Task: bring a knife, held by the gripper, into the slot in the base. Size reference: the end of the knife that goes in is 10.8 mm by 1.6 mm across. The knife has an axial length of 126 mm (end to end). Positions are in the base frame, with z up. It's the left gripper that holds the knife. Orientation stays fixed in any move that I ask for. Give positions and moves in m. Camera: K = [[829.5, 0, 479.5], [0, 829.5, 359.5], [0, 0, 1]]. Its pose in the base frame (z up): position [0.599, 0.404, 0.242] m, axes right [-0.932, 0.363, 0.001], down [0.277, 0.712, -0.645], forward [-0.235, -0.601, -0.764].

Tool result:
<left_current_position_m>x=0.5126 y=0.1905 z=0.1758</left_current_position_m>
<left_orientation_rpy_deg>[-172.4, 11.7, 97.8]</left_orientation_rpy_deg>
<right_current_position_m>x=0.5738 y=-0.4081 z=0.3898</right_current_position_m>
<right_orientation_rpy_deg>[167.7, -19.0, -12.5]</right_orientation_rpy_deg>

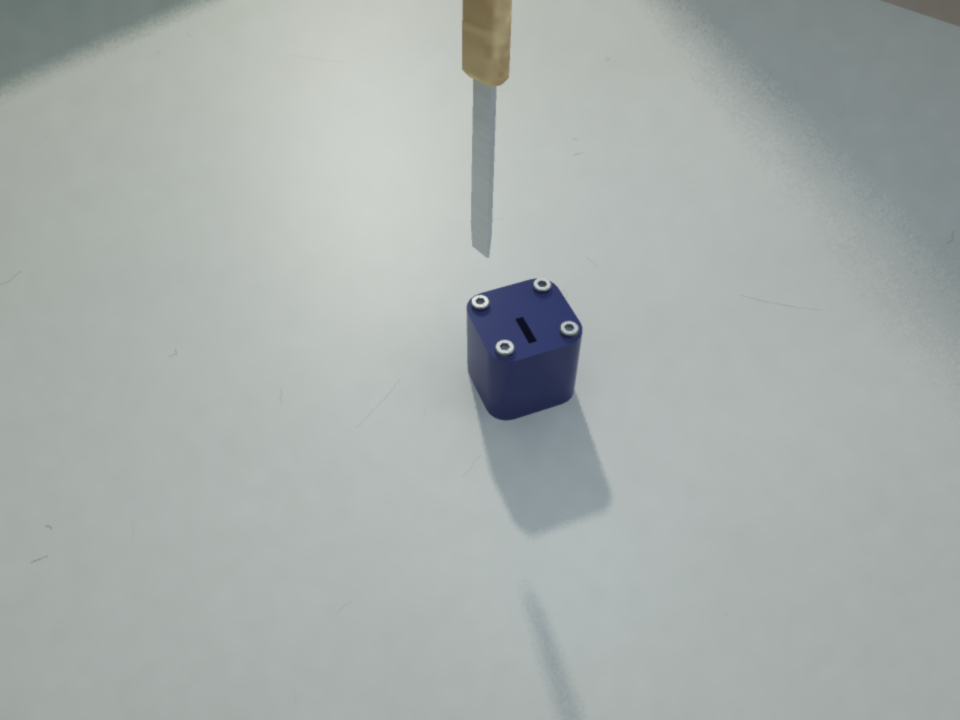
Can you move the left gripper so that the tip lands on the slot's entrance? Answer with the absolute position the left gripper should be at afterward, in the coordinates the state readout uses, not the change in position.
x=0.5002 y=0.2013 z=0.1452
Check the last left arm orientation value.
[-172.4, 11.7, 97.8]
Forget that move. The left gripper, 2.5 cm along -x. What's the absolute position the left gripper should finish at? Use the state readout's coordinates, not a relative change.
x=0.4876 y=0.1905 z=0.1758
